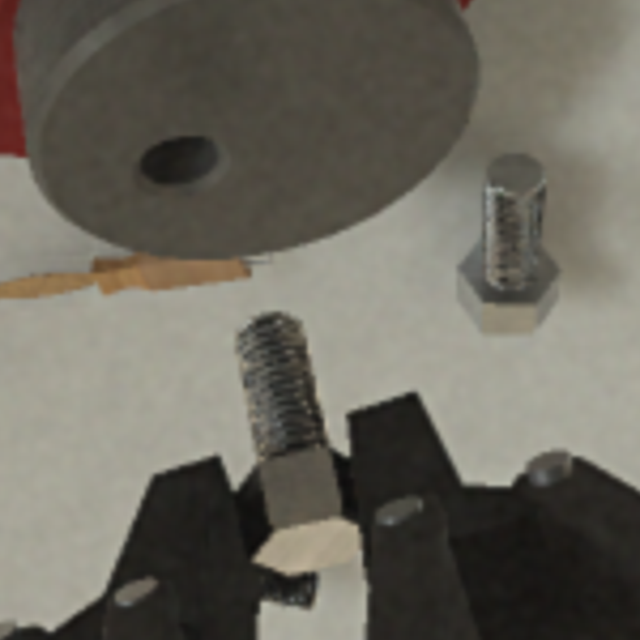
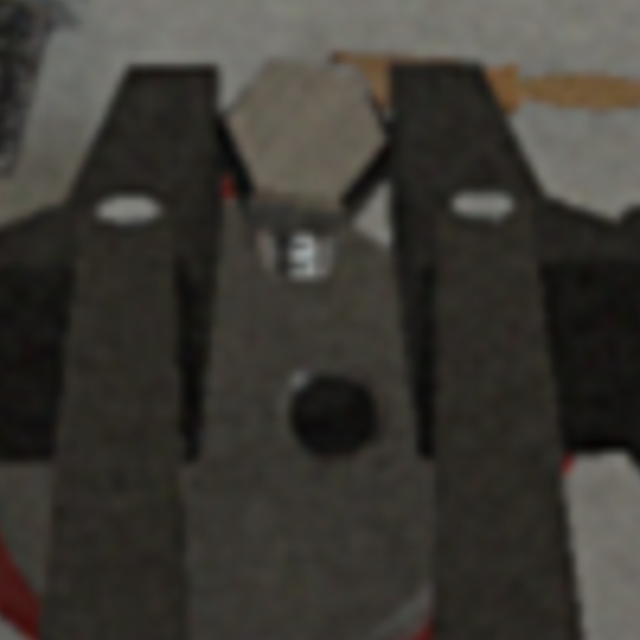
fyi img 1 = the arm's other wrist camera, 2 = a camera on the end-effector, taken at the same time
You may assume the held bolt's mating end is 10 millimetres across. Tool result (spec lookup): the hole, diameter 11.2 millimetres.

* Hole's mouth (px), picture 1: (181,167)
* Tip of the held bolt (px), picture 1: (268,331)
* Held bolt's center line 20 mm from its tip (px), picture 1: (294,457)
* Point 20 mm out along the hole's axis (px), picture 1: (207,288)
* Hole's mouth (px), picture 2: (334,412)
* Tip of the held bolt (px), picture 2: (295,242)
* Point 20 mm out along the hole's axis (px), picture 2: (340,355)
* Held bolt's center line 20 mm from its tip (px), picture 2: (301,178)
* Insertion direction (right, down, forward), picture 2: [-0.03, 0.52, 0.85]
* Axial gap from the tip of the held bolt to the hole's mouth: 2.1 cm
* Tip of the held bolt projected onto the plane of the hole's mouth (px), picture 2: (293,311)
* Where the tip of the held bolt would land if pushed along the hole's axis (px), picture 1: (239,207)
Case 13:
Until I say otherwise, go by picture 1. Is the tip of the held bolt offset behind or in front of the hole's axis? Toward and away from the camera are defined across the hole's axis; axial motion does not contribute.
Behind
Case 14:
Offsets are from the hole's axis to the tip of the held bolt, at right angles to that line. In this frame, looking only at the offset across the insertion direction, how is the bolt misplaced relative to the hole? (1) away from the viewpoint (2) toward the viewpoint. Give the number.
1
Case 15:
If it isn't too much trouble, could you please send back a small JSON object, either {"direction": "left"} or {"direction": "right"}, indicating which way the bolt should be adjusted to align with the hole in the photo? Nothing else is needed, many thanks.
{"direction": "left"}
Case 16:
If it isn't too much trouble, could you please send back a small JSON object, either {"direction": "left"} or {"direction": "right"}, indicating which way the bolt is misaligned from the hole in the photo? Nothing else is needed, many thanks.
{"direction": "right"}
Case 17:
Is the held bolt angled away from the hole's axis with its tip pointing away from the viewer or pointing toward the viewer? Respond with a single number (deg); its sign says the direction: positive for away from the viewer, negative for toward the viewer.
4
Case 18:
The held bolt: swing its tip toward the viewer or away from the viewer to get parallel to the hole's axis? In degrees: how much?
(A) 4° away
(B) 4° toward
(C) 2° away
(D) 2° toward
B
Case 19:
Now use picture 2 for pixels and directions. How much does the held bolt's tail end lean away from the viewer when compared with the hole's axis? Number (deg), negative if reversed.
-4
